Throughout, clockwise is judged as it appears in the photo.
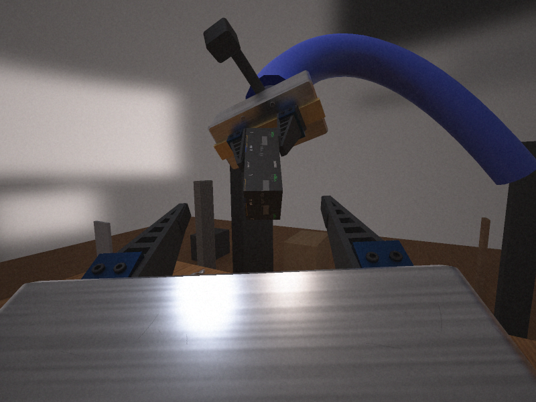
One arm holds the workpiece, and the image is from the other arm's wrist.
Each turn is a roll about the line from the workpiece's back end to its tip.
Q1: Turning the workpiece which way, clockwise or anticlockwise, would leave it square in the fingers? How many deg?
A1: anticlockwise, 26°
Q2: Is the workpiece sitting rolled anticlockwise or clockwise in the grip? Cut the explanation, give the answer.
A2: clockwise
